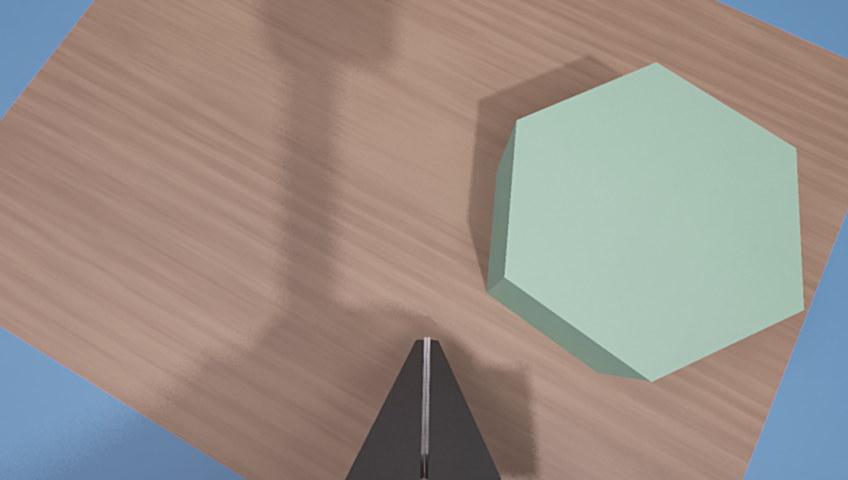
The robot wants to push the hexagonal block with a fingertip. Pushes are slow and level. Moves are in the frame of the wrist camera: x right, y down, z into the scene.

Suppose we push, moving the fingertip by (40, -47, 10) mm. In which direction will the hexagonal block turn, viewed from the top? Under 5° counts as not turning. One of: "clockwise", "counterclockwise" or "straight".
clockwise
